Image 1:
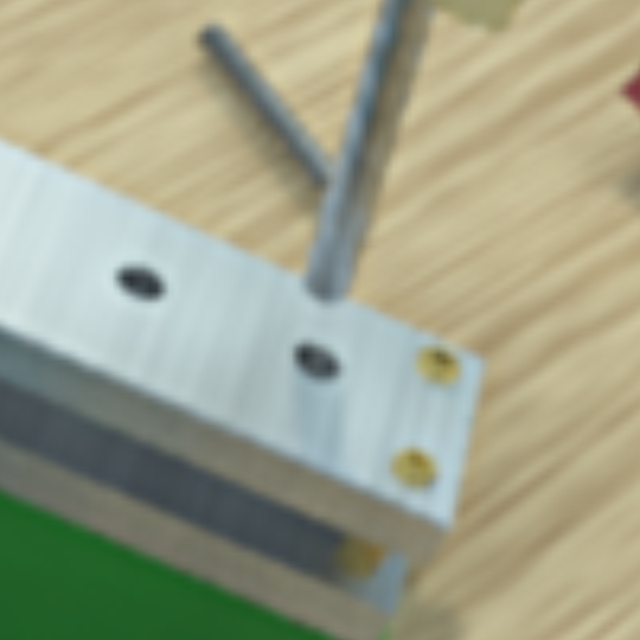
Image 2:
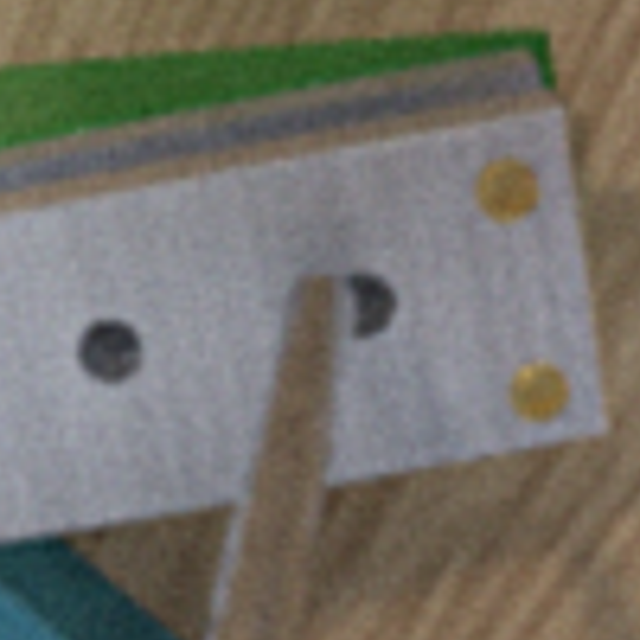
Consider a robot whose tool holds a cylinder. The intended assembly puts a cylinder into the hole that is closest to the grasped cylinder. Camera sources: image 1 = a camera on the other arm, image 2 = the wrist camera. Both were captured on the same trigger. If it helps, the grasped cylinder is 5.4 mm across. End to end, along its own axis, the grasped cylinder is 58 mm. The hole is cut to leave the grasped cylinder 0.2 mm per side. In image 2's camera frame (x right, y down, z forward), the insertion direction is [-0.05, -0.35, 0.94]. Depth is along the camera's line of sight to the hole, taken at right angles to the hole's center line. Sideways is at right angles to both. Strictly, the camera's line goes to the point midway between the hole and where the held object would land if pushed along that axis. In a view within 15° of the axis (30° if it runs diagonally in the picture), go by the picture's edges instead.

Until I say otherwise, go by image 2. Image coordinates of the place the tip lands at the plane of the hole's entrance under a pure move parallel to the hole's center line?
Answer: (319, 268)
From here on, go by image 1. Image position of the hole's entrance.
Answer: (317, 362)
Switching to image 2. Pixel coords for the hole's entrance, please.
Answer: (361, 305)
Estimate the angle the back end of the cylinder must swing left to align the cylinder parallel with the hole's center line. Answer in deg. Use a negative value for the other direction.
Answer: -9
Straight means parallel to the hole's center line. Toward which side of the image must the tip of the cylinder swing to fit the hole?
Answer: Left
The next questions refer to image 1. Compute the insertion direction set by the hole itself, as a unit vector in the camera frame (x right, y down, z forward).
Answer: [-0.35, 0.66, 0.66]
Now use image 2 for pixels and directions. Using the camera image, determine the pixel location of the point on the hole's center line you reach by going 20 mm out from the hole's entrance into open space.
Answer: (373, 414)
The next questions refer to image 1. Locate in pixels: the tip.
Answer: (326, 286)
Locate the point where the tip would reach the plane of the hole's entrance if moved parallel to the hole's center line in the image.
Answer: (301, 331)
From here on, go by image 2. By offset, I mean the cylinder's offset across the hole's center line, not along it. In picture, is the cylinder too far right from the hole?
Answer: No
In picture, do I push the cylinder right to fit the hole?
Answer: Yes
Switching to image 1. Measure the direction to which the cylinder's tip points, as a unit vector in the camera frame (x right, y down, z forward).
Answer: [-0.15, 0.60, 0.79]
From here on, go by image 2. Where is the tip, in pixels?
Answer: (321, 301)
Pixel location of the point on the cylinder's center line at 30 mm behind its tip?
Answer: (265, 575)
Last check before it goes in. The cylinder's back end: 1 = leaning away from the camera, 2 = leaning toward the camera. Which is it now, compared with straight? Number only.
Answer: 1
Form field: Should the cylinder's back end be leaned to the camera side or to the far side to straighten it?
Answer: The back end should be leaned 12° to the camera side.
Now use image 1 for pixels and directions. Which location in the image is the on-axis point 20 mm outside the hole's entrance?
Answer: (393, 227)
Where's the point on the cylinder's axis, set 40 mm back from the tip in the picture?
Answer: (406, 9)
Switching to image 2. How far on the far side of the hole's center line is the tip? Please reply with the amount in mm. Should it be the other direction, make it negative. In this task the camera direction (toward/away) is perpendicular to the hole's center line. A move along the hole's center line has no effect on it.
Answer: -3
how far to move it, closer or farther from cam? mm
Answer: farther, 3 mm
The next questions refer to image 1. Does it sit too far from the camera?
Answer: Yes.
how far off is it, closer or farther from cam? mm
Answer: farther, 3 mm
